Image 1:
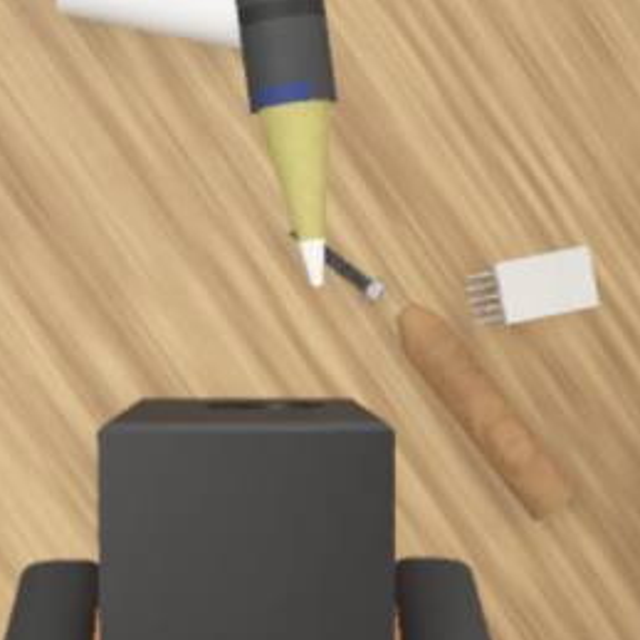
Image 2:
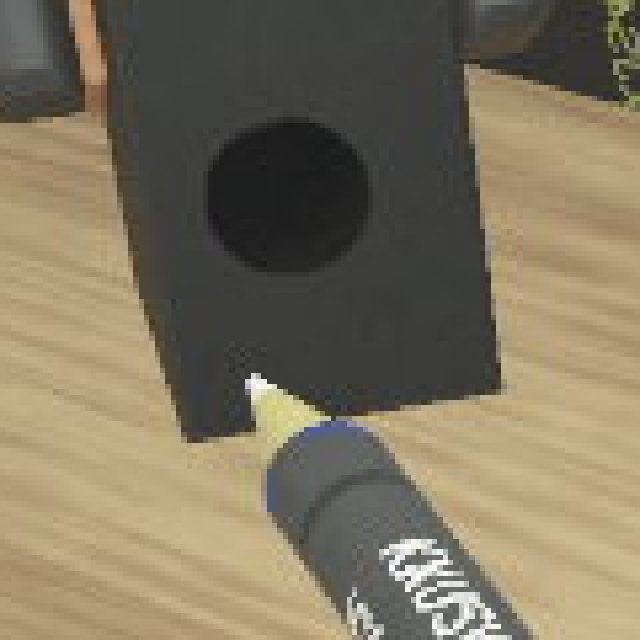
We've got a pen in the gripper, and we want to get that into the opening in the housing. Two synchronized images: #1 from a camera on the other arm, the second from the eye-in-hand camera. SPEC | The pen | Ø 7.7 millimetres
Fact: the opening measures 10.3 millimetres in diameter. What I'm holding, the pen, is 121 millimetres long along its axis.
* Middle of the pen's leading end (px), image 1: (317, 285)
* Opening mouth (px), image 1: (264, 405)
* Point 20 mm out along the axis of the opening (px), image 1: (263, 166)
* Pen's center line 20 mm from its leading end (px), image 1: (286, 56)
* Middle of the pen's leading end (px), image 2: (253, 382)
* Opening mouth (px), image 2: (288, 198)
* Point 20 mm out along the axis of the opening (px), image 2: (343, 331)
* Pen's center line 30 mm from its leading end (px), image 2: (406, 588)
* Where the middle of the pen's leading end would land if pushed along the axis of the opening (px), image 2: (228, 312)
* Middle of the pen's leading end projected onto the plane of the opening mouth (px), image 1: (317, 401)
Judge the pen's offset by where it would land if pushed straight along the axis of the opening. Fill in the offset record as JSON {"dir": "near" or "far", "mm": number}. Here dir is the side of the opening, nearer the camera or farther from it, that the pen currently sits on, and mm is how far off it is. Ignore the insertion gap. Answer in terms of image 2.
{"dir": "far", "mm": 5.9}
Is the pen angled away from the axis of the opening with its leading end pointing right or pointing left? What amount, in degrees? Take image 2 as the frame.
Left, 8°
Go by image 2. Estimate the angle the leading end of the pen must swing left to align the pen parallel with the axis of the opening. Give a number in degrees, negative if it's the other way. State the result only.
-8
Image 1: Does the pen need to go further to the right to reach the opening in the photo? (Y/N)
N
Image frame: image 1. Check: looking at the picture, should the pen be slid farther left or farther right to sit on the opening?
Farther left
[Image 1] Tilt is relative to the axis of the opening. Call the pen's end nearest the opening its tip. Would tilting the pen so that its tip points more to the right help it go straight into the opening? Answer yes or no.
no
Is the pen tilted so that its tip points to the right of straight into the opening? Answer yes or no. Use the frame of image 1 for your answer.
yes
